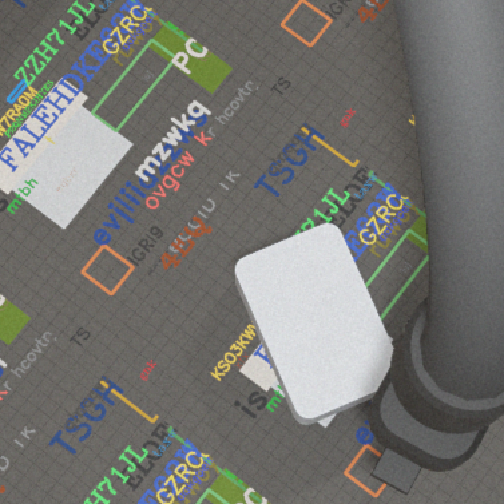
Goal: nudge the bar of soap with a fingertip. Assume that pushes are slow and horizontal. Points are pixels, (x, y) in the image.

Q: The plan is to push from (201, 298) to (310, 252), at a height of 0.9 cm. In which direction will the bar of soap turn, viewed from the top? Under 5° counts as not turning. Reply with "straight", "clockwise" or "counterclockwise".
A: clockwise
